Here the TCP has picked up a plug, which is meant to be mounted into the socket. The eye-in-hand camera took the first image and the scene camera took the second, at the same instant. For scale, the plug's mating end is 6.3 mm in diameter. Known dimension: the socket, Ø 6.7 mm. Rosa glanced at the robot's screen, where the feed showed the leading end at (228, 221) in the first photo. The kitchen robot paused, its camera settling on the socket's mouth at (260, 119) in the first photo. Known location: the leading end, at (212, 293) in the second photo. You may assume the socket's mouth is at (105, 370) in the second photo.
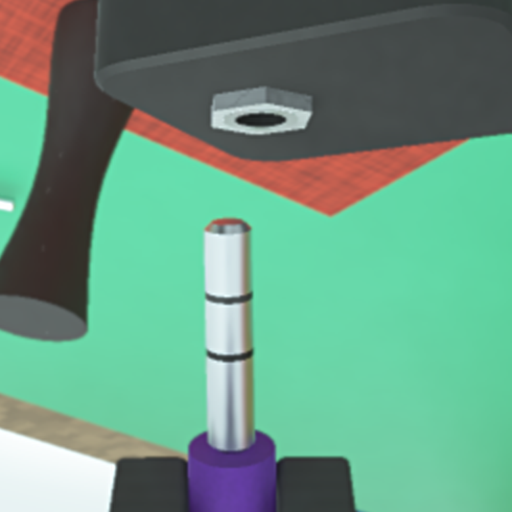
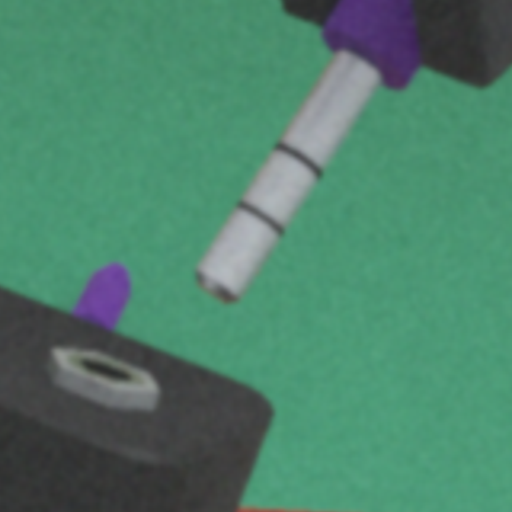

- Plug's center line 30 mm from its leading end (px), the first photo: (231, 446)
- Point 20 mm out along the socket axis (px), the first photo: (262, 280)
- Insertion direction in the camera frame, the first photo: [0.00, -0.93, 0.38]
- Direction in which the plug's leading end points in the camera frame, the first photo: [-0.02, -1.00, -0.03]
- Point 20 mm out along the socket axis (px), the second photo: (162, 199)
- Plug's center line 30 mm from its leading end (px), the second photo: (363, 60)
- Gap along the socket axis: 11 mm
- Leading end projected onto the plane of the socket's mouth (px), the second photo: (179, 386)
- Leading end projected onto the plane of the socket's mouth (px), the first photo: (227, 137)

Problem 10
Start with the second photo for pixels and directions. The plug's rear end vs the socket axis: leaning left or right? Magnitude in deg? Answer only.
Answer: Right, 14.6°

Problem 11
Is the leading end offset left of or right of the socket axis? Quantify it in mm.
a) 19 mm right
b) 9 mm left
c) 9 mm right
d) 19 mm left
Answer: c

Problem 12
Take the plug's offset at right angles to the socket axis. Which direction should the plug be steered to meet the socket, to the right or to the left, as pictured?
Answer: It should be steered to the left.

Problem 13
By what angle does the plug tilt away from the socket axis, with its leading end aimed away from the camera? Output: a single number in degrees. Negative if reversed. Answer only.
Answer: -18.7

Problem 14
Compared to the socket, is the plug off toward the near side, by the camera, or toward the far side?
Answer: Toward the far side, 4 mm.

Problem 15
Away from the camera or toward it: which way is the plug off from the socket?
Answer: away

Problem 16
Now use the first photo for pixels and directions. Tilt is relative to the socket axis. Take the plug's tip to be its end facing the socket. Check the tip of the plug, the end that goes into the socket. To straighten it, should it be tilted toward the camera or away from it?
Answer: Away from it
